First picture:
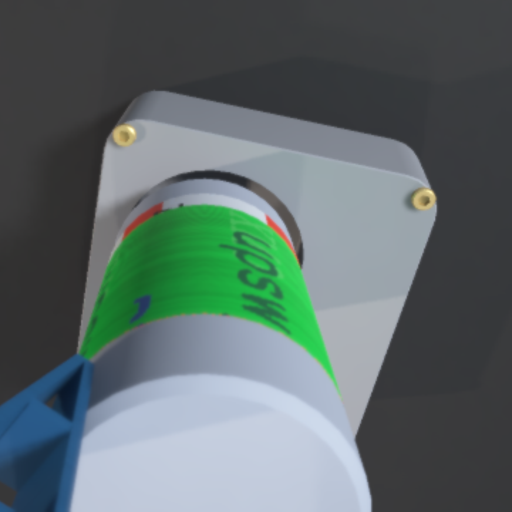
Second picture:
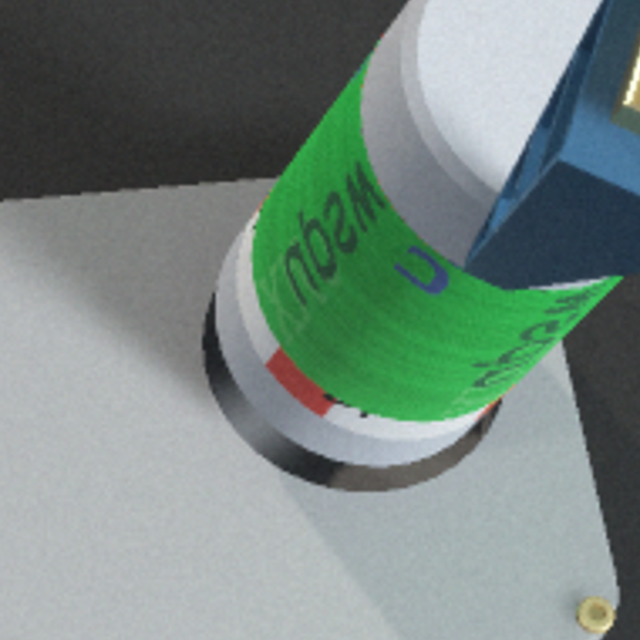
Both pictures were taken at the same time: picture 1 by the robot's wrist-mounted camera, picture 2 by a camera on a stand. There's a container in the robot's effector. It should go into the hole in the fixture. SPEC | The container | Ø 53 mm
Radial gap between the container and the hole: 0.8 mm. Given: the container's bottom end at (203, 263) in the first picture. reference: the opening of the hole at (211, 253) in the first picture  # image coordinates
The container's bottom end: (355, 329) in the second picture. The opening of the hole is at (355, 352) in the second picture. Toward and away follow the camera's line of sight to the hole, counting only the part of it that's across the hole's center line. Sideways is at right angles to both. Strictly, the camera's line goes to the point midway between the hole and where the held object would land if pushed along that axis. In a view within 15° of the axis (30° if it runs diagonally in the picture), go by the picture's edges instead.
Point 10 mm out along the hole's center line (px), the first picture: (208, 271)
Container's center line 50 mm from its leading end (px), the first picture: (203, 353)
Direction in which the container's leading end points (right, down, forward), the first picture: [0.00, -0.28, 0.96]
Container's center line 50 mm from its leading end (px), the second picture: (453, 214)
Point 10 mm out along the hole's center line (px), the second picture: (364, 327)
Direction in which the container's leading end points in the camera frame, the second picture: [-0.21, 0.38, 0.90]
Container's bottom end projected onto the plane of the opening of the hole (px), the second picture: (350, 343)
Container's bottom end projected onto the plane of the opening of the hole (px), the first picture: (205, 253)
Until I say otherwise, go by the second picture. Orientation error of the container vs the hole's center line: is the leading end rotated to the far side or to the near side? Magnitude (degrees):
0 degrees
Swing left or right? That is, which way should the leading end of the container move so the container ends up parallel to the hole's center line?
Right
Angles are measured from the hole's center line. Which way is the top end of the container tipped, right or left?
It's tipped right.
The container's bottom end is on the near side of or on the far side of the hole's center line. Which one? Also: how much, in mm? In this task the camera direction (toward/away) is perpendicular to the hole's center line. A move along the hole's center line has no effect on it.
Far side, 1 mm
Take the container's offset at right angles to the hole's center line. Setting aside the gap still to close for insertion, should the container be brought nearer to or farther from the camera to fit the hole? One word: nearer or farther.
nearer
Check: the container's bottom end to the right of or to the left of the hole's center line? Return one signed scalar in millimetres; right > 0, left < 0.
-1
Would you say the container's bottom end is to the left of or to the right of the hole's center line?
Left
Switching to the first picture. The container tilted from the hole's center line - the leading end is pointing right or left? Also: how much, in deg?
Left, 5 degrees
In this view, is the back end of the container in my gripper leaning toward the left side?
No
